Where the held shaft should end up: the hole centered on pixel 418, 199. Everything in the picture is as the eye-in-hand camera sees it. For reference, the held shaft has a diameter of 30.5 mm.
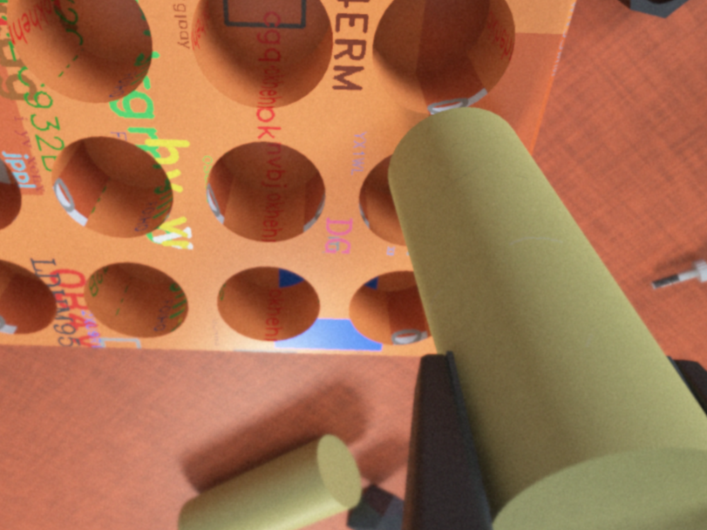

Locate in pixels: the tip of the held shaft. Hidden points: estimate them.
(454, 168)
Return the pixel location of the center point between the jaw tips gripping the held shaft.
(550, 371)
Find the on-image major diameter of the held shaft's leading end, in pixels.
137
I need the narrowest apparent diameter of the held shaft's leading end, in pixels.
109
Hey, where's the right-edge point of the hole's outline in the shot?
(477, 182)
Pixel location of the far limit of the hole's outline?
(431, 244)
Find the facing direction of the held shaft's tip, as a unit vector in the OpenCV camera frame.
[-0.05, -0.62, 0.78]
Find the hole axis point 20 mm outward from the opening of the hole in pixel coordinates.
(429, 247)
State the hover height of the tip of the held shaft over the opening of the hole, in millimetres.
9
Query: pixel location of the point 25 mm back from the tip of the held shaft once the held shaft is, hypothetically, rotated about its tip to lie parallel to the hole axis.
(475, 233)
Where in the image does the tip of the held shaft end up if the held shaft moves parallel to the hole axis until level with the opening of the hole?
(447, 150)
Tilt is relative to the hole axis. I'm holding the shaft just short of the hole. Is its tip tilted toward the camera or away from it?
Toward the camera.
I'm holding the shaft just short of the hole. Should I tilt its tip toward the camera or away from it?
Away from the camera.
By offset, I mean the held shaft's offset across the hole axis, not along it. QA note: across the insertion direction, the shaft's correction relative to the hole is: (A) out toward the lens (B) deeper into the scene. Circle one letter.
B
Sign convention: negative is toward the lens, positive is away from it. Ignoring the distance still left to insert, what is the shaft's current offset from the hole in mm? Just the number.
-12
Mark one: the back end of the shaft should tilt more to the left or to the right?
left
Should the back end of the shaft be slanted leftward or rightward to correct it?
It should be slanted leftward.
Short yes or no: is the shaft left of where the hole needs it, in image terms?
No
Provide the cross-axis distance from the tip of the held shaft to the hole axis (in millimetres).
15
